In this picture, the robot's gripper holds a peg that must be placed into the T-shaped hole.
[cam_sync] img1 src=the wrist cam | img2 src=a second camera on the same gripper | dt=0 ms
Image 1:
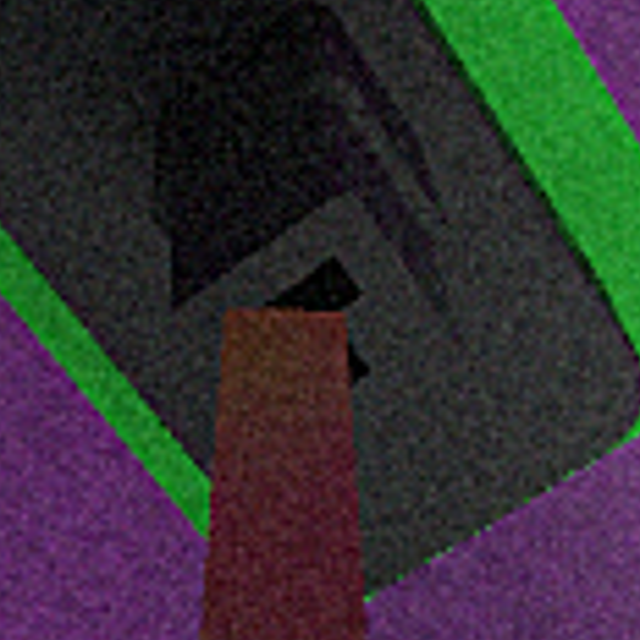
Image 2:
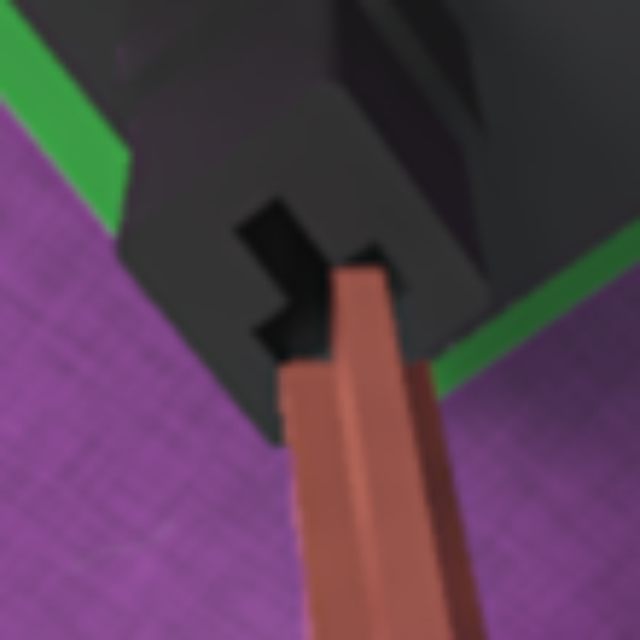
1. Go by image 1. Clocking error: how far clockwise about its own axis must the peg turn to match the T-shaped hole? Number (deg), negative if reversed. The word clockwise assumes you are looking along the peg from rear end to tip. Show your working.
Across its tip, its midline runs from [224, 364] to [341, 367]
Matched to the T-shaped hole, that would run from [235, 397] to [331, 333]
So it's rolled about 37° clockwise
=> -37
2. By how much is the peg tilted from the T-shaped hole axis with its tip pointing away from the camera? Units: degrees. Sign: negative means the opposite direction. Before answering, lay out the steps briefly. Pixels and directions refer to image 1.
If it were straight, the peg would be seen about 24° from end-on
It's seen about 21° from end-on
Its rear end leans 24 - 21 = 3° nearer to the camera, so its tip points further from the camera
=> 3
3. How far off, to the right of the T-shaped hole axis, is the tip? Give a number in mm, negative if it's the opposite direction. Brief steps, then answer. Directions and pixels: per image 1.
Tip at [282, 365], T-shaped hole at [318, 339]
Gap along the axis ≈ 9.0 mm
Pushed straight in, it lands at [278, 325]
Its miss has a component of 37.8 px to the left
Scale that way ≈ 10.99 px/mm
Offset = 37.8 / 10.99 = 3.4 mm
=> -3.4
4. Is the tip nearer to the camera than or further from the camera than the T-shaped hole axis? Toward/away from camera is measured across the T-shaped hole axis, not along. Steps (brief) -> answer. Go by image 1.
Image 1: tip at [282, 365], T-shaped hole at [318, 339]
Image 2: tip at [356, 340], T-shaped hole at [302, 274]
Let g be the gap along the axis, d the offset away from image 1's camera, and s the offset to the right in image 1
s ≈ -3.4 mm
In image 1 it looks 1.8 mm out along the axis: 0.39 g + 0.92 d + 0.02 s = 1.8
In image 2 it looks 4.5 mm out along the axis: 0.36 g - 0.92 d + 0.13 s = 4.5
Solving: g = 9.1 mm, d = -1.8 mm
=> nearer
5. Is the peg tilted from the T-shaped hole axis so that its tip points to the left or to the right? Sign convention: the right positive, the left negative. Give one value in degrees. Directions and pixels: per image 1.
2
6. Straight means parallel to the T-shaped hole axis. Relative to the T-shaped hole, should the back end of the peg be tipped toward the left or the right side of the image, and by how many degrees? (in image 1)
Toward the right side, 2 degrees
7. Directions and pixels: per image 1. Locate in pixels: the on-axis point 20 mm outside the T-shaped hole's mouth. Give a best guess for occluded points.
[332, 433]
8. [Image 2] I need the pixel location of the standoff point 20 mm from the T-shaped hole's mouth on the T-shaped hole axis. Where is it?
[304, 389]
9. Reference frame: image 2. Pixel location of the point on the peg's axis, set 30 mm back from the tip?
[392, 559]
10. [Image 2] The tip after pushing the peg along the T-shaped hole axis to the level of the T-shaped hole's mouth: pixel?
[353, 291]
